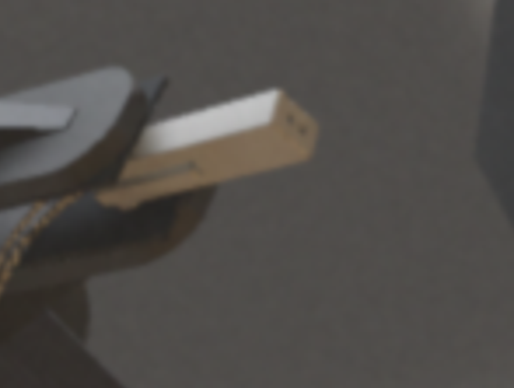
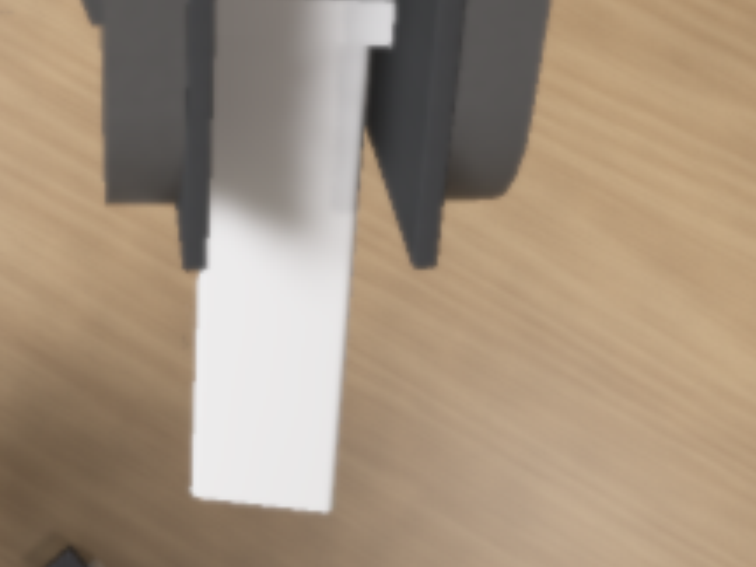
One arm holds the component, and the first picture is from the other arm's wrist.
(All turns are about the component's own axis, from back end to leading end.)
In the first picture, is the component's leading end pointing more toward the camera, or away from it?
Toward

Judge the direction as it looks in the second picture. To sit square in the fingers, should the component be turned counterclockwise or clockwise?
Counterclockwise

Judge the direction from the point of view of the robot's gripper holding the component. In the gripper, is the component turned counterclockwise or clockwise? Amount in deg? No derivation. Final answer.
Clockwise, 10 deg

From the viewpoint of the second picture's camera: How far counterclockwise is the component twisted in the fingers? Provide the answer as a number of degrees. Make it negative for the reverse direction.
-10
